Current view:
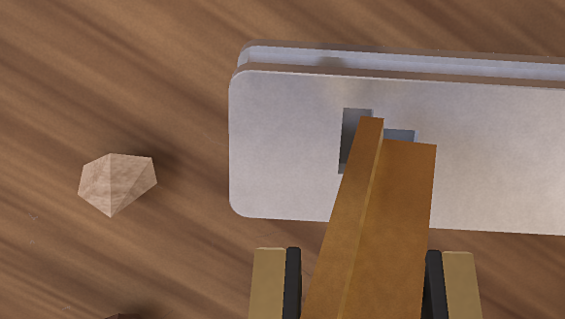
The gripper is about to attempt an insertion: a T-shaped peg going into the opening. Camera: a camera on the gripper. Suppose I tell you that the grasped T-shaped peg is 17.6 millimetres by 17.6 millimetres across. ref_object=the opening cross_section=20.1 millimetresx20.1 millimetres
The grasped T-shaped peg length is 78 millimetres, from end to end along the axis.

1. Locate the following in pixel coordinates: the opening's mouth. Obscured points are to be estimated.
[378, 143]

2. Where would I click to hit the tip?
[397, 152]

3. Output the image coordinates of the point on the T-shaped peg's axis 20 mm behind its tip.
[386, 207]

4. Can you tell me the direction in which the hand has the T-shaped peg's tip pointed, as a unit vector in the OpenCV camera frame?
[0.20, -0.47, 0.86]

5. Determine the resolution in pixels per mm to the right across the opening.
3.8

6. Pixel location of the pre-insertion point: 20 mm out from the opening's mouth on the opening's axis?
[384, 187]

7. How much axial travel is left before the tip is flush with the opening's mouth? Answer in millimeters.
17.8 mm

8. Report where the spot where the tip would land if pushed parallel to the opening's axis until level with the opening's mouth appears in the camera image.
[390, 116]

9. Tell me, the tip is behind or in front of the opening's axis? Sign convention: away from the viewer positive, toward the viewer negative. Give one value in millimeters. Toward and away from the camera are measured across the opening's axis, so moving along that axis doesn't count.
-7.6

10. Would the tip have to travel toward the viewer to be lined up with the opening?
No

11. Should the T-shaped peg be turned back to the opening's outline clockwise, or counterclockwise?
clockwise

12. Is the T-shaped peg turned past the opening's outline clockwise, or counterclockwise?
counterclockwise

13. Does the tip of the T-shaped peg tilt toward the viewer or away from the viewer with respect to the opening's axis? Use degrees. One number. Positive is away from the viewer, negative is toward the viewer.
-1

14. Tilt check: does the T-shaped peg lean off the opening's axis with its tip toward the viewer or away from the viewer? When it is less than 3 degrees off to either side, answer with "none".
none
